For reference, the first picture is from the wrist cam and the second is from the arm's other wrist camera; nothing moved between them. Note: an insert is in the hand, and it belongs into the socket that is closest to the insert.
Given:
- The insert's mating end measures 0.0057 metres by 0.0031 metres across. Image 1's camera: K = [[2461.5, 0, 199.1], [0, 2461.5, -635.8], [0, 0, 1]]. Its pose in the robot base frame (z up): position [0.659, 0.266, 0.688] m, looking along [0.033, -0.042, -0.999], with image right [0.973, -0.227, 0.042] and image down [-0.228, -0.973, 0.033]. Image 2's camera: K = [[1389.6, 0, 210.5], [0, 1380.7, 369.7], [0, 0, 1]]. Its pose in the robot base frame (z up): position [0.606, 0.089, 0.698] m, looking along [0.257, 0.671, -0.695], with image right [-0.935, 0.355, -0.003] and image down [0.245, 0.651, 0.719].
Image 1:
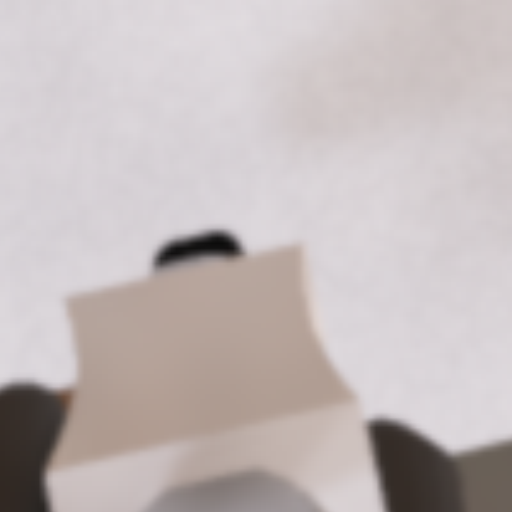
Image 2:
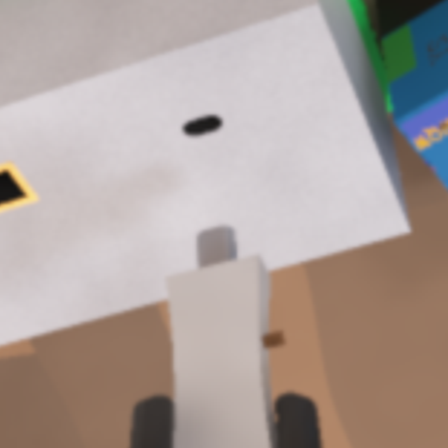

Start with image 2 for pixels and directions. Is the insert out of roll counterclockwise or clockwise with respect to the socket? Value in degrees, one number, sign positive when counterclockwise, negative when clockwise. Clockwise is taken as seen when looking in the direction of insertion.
-1.2

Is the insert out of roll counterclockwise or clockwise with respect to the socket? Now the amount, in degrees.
clockwise, 1.2 deg

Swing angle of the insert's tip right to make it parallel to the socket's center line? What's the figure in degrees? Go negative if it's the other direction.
-1.6

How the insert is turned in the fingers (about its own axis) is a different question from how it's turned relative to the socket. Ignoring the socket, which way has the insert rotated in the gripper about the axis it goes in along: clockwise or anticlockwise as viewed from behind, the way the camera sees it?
anticlockwise

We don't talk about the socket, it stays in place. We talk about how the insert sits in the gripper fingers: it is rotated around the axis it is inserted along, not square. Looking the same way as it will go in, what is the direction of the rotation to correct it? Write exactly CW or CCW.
CW

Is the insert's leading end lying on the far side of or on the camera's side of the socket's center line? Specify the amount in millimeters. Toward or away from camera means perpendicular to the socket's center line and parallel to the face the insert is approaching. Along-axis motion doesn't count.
far side, 3 mm

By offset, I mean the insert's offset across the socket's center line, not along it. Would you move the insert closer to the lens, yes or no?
Yes
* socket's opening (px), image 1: (198, 263)
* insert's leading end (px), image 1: (190, 286)
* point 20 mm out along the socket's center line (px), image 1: (198, 340)
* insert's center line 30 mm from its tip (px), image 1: (208, 433)
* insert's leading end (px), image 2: (216, 233)
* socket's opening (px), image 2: (202, 125)
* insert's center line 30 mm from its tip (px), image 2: (223, 413)
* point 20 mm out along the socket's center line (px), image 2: (210, 229)
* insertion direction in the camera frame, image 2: [-0.06, -0.82, 0.57]
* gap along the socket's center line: 19 mm
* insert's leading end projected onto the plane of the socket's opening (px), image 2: (208, 138)
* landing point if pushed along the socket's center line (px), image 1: (191, 220)
